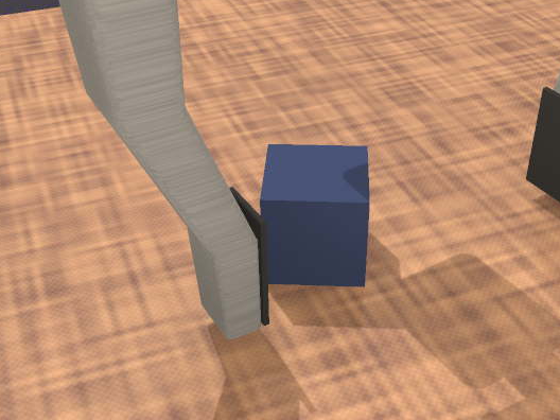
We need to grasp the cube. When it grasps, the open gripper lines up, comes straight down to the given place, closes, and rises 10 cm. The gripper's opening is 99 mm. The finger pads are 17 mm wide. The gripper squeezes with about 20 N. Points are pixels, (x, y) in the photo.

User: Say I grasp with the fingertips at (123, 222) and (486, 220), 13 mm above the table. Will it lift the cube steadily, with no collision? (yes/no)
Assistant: yes
